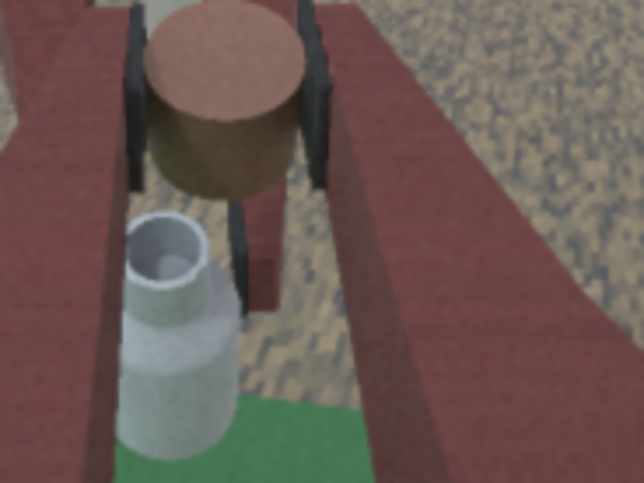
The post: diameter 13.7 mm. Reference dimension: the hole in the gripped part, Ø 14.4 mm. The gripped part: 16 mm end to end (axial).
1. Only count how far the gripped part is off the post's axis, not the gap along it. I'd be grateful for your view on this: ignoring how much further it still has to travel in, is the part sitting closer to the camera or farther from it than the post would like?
closer
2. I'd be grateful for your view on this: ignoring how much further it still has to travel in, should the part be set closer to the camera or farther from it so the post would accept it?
farther
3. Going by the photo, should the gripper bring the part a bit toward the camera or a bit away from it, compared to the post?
A bit away from the camera, 4.1 mm.
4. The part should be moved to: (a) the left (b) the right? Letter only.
a
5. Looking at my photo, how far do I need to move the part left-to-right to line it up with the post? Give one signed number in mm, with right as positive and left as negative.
-8.3 mm
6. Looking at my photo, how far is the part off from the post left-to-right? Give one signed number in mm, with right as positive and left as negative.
+8.3 mm
